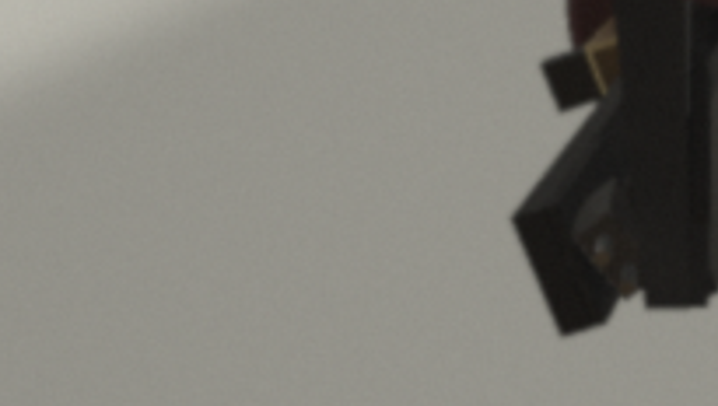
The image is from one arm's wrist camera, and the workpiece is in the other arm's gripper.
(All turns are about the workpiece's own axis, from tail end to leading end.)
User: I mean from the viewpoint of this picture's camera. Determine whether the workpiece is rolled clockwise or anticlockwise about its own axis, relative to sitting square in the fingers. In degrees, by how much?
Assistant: 18 deg anticlockwise
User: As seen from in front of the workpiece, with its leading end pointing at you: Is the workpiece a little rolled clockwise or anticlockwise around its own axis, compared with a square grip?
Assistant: anticlockwise
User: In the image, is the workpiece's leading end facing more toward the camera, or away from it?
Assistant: toward
